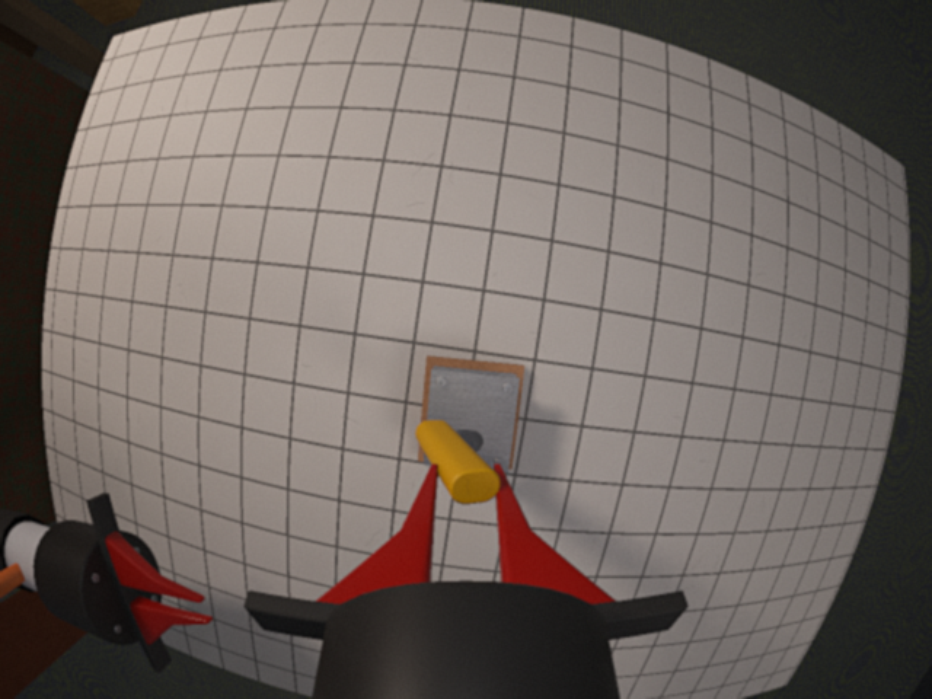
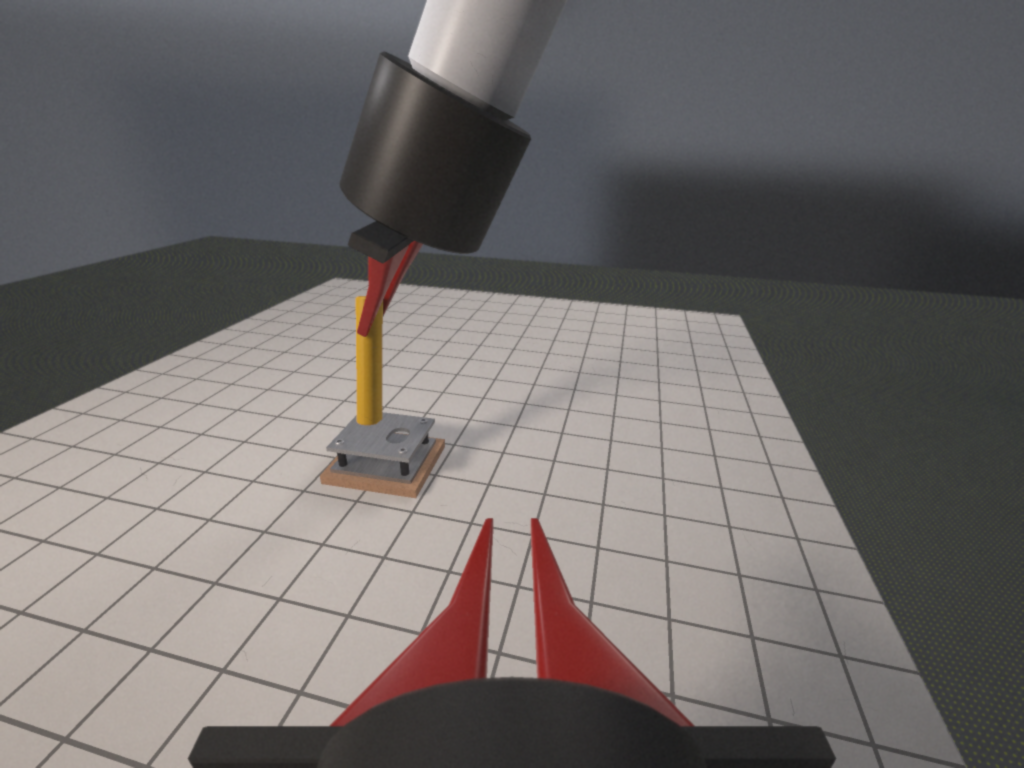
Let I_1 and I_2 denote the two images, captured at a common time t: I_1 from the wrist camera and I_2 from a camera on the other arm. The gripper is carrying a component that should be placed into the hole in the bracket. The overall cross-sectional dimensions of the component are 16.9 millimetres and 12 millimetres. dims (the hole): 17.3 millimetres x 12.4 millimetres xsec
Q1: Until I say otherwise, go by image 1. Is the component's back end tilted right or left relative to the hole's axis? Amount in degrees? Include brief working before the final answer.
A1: Tip at [433, 432]
50 mm back along its center line: [460, 468]
If it were straight, that would be at [423, 468]
The difference has a component of 37.6 px right
At about 2.84 px/mm, that's 37.6 / 2.84 = 13.2 mm
Its back end leans asin(13.2 / 50) = 15° that way, so its tip points left
So: right, 15°

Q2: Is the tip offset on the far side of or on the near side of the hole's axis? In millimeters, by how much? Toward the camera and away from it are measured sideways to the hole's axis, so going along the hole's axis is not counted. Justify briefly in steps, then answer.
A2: Image 1: tip at [433, 432], hole at [466, 441]
Image 2: tip at [369, 421], hole at [398, 435]
Let g be the gap along the axis, d the offset away from image 1's camera, and s the offset to the right in image 1
s ≈ -16.6 mm
In image 1 it looks -4.5 mm out along the axis: 0.28 g + 0.95 d + 0.13 s = -4.5
In image 2 it looks 9.5 mm out along the axis: 0.84 g - 0.24 d + 0.48 s = 9.5
Solving: g = 18.5 mm, d = -7.9 mm
So: near side, 7.9 mm

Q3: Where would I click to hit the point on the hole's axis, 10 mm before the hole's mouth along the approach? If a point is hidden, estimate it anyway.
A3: [466, 447]

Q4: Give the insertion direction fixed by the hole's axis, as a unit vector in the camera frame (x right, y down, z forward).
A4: [0.00, -0.07, 1.00]

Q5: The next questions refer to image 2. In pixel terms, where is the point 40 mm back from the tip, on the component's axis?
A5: [369, 350]

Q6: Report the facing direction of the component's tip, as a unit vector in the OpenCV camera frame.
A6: [-0.06, 0.98, 0.21]

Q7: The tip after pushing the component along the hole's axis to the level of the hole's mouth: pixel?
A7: [373, 448]

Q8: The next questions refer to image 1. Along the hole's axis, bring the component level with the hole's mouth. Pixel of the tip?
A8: [435, 422]

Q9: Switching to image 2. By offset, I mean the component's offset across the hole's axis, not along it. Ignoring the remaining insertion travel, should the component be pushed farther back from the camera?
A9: Yes.

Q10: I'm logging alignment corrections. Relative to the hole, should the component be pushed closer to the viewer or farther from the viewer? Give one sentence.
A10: It should be pushed farther from the viewer.
